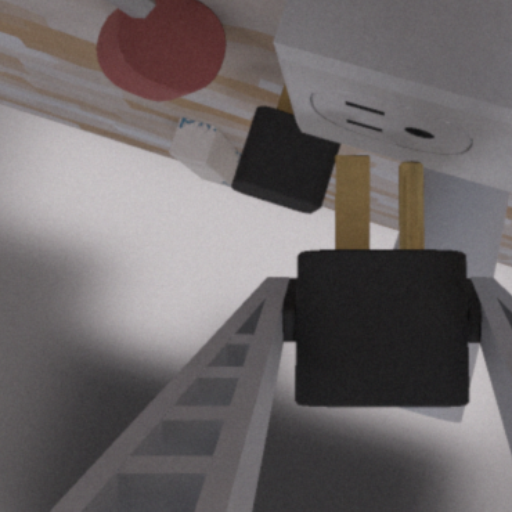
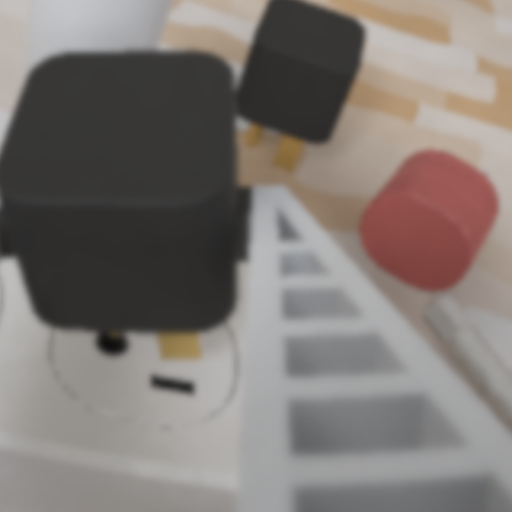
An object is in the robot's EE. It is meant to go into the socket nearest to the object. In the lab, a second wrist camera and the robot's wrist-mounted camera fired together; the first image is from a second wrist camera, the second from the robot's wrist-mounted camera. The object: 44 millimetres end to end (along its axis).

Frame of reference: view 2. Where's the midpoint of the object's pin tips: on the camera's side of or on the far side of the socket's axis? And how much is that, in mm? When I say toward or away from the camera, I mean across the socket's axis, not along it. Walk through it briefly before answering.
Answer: View 2: tip at (152, 325), socket at (145, 349)
View 1: tip at (380, 163), socket at (390, 124)
Let g be the gap along the axis, d the offset away from view 2's camera, and s the offset to the right in view 2
s ≈ -0.2 mm
In view 2 it looks 4.1 mm out along the axis: 0.6 g + 0.8 d = 4.1
In view 1 it looks 7.5 mm out along the axis: 0.97 g + 0.25 d - 0.03 s = 7.5
Solving: g = 7.9 mm, d = -0.8 mm
Answer: camera's side, 0.8 mm

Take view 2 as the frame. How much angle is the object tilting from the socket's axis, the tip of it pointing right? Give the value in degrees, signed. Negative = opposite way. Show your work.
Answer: Tip at (152, 325)
30 mm back along its center line: (130, 193)
If it were straight, that would be at (191, 197)
The difference has a component of 59.4 px left
At about 7.21 px/mm, that's 59.4 / 7.21 = 8.2 mm
Its tail end leans asin(8.2 / 30) = 16° that way, so its tip points right
Answer: 16

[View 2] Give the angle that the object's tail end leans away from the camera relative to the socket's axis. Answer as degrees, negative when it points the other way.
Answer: -3
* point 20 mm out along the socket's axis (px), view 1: (360, 223)
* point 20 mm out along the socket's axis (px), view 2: (168, 276)
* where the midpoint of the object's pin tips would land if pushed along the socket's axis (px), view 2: (143, 352)
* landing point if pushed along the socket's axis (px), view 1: (391, 124)

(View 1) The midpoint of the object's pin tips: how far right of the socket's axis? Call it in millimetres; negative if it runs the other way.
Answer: 0.2
